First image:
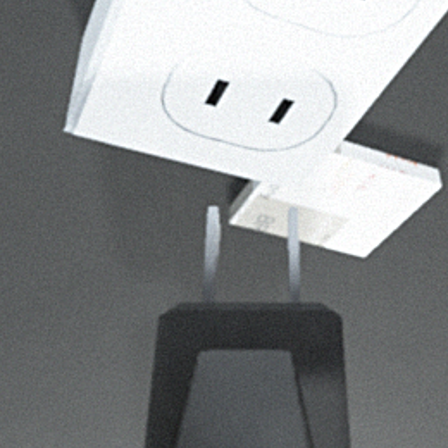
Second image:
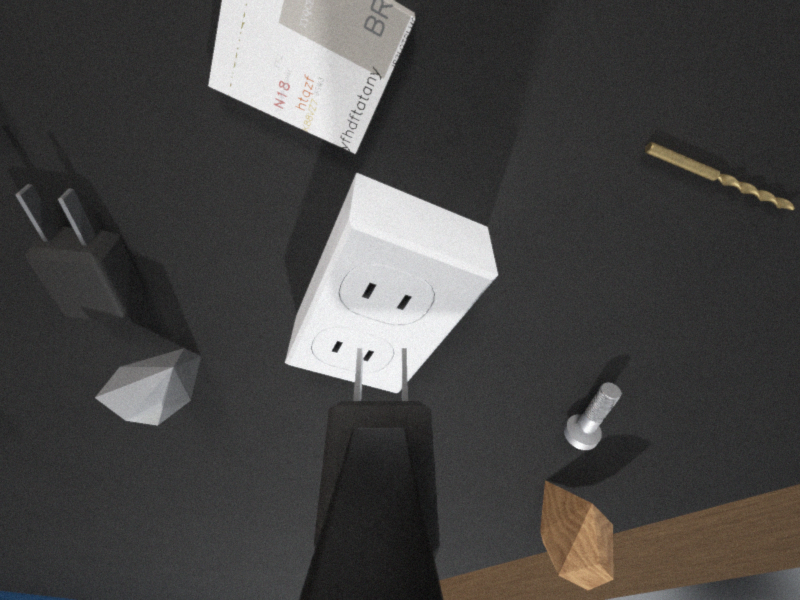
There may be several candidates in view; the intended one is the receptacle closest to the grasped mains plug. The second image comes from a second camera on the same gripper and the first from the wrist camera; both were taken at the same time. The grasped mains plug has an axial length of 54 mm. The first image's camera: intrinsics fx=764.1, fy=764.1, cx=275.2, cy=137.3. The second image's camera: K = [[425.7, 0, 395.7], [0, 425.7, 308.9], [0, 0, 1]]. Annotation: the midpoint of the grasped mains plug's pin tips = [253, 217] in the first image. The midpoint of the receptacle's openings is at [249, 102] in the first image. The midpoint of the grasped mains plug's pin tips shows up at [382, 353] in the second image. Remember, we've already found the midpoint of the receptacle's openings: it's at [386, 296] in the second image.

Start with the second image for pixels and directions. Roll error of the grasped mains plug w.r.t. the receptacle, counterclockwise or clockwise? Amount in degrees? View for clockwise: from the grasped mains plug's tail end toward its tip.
counterclockwise, 24 degrees
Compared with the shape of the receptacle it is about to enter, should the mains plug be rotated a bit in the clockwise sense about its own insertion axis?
Yes
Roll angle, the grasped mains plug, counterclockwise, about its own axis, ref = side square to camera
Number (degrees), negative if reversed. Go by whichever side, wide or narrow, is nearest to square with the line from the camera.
+2
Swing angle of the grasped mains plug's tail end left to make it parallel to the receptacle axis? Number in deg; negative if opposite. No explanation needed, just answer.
+1
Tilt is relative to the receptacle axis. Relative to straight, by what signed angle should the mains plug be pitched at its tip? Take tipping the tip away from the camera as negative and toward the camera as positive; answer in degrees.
-2°
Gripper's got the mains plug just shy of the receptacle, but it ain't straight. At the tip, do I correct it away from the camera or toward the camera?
Away
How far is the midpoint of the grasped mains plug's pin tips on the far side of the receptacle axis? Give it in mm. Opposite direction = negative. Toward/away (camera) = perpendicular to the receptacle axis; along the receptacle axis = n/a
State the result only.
-0.9
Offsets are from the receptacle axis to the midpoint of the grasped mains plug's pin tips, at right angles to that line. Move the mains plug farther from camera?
Yes
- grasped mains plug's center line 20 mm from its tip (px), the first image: [251, 329]
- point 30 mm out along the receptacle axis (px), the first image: [249, 243]
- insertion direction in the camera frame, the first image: [-0.02, -0.77, 0.64]
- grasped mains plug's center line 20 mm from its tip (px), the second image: [380, 416]
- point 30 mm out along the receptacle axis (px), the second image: [383, 371]
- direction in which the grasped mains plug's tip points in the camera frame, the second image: [0.00, -0.75, 0.66]
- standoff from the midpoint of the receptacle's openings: 24.4 mm
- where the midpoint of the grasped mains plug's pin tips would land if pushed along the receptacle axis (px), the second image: [385, 294]
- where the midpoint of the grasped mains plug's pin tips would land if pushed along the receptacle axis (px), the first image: [252, 105]
